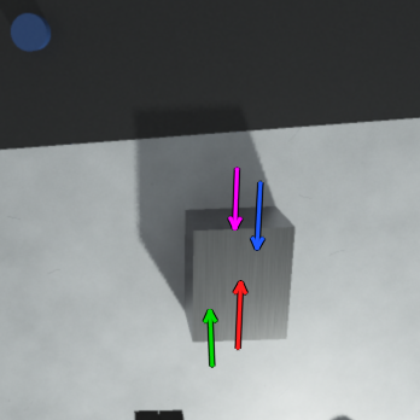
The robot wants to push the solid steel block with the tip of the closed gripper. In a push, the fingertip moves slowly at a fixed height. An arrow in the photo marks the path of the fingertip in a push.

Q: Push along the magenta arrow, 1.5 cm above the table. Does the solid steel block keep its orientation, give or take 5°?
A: Yes
